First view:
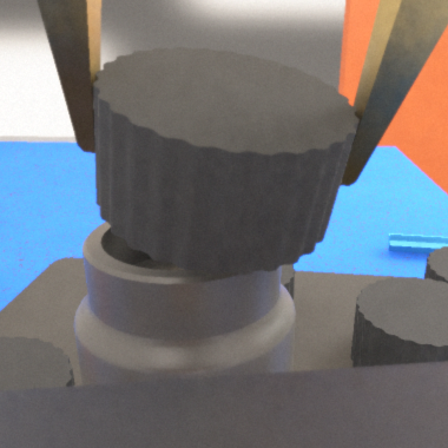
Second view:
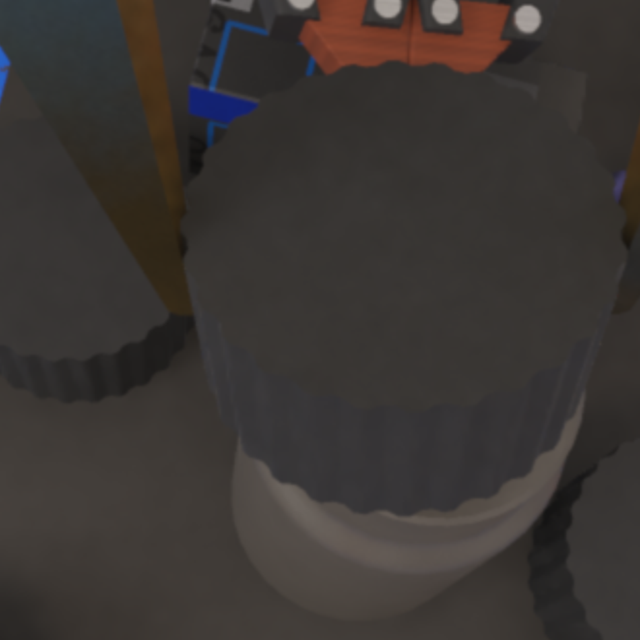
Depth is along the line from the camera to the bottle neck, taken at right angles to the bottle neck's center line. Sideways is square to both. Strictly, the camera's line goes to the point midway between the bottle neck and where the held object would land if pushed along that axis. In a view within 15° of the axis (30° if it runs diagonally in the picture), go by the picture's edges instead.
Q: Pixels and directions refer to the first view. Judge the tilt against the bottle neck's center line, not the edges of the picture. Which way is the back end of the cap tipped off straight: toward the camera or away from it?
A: The back end is tipped toward the camera.
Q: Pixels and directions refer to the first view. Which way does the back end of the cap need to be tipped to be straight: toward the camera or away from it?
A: The back end needs to be tipped away from the camera.
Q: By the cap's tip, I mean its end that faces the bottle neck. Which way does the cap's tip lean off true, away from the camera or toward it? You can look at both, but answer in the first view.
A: Away
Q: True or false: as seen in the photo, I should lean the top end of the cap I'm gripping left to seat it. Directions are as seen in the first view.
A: True
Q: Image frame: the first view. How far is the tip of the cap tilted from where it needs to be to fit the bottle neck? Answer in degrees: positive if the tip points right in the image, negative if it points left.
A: -7°
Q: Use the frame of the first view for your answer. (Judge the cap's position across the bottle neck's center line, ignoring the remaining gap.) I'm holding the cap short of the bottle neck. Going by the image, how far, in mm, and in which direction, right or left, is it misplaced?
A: 8.2 mm, right
